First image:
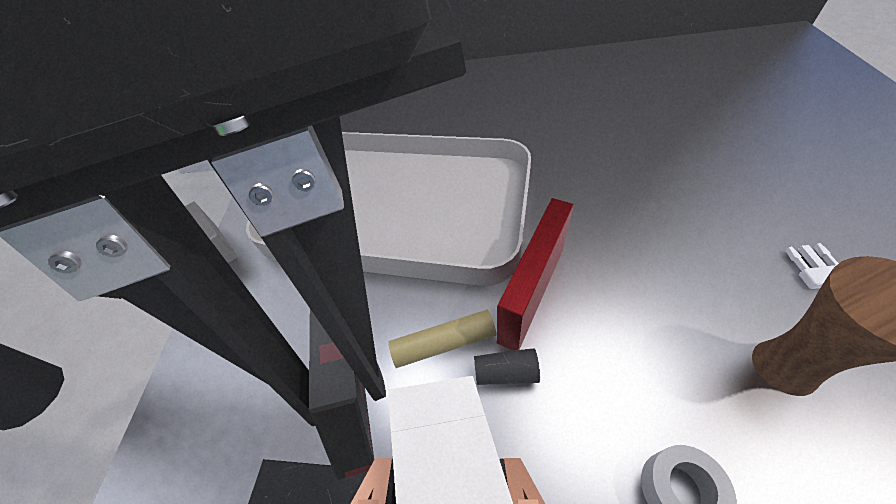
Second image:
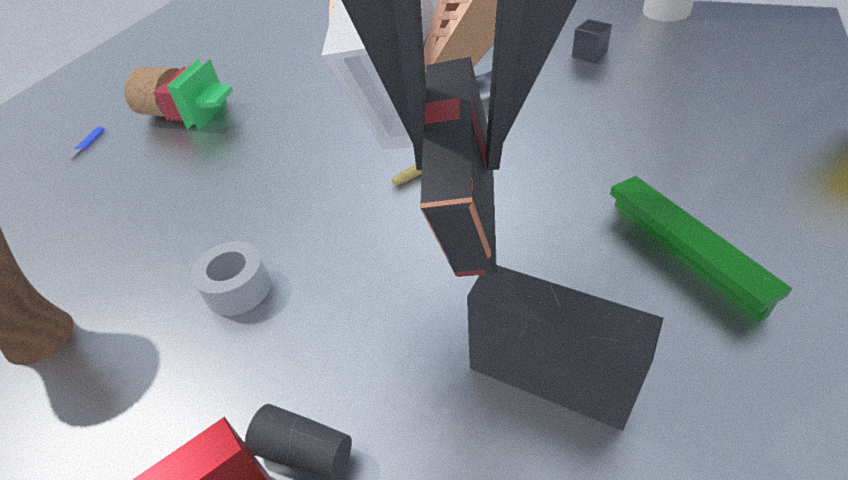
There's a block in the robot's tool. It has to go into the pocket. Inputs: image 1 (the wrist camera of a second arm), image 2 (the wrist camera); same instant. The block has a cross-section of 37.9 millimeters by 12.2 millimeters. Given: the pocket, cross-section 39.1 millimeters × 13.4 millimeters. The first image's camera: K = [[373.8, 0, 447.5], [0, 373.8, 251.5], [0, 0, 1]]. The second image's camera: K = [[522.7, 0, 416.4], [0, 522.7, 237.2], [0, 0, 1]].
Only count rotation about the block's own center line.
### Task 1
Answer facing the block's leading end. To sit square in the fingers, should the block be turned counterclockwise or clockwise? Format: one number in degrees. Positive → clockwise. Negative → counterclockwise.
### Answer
-12
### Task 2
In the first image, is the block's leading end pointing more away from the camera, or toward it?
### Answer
Toward
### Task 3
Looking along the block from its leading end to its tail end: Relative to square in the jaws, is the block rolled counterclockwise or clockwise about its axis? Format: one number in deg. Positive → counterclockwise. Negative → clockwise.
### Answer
-12
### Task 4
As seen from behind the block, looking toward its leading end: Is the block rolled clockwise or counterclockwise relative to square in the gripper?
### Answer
Counterclockwise
